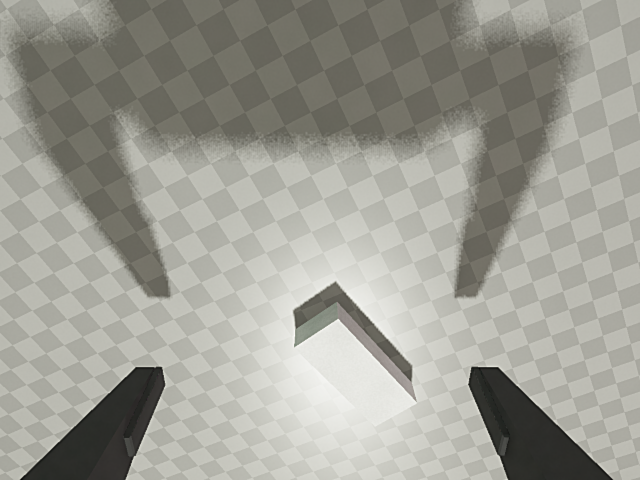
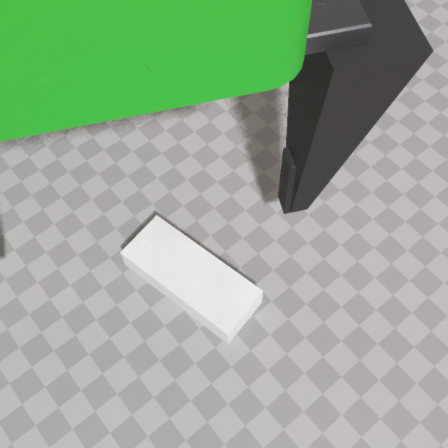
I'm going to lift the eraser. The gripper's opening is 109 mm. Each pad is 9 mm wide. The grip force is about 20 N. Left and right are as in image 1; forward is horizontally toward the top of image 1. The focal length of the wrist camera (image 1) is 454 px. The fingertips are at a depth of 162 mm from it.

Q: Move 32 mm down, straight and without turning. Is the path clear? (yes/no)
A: no

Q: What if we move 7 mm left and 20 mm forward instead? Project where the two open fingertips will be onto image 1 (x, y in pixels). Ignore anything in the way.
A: (133, 329) and (455, 329)

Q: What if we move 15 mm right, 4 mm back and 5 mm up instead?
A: (203, 394) and (513, 394)

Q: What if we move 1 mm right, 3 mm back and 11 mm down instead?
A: (175, 361) and (461, 361)

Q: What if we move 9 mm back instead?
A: (168, 394) and (465, 394)
